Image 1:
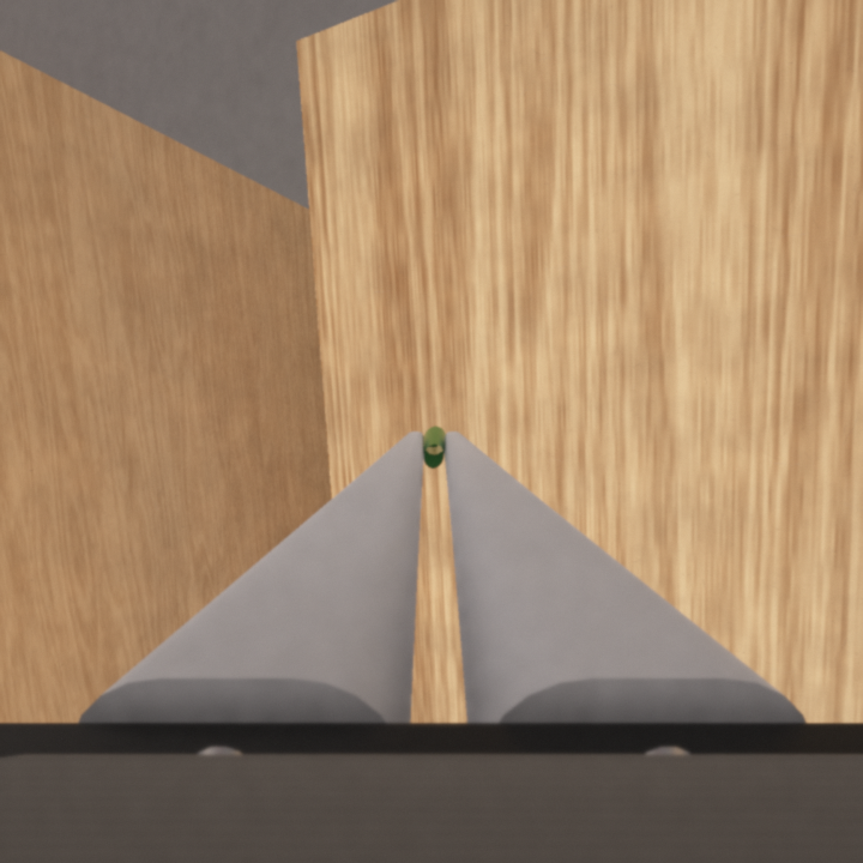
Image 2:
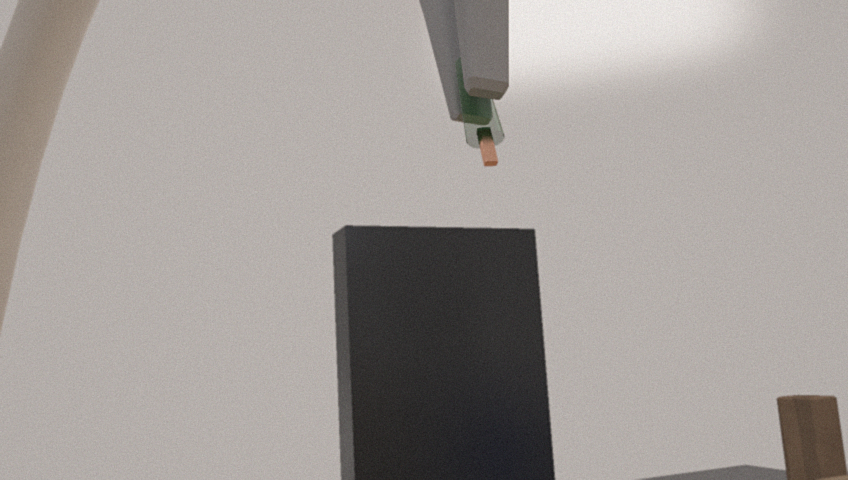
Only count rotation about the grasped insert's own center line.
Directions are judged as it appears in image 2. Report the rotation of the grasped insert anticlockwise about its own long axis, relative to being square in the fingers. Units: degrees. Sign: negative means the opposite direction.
9

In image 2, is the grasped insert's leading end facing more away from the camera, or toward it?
toward
